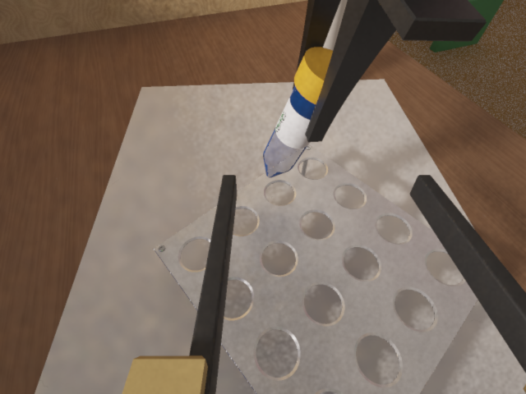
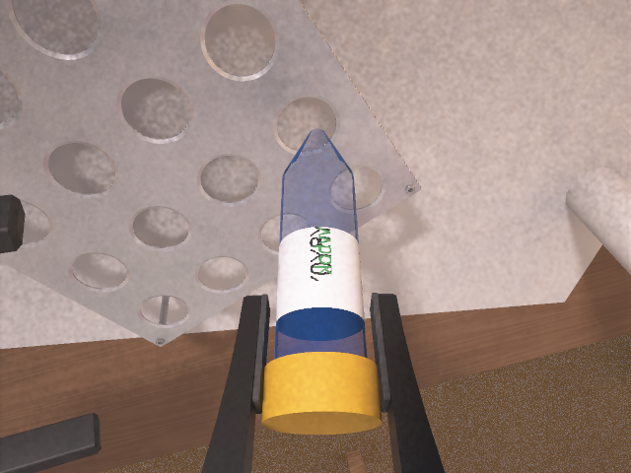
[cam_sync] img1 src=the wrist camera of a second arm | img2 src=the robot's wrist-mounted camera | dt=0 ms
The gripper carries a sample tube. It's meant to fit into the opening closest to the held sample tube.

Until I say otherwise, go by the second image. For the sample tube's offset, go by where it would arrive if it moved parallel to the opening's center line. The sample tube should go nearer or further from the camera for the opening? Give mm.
Further, 10.3 mm.
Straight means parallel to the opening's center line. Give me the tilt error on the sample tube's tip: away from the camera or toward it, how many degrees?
Toward the camera, 13°
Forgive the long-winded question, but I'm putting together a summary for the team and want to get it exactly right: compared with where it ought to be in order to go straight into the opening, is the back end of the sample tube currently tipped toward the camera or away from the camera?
Away
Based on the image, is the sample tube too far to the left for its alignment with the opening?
No
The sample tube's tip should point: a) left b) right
a
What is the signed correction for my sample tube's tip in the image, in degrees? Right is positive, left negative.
-12°
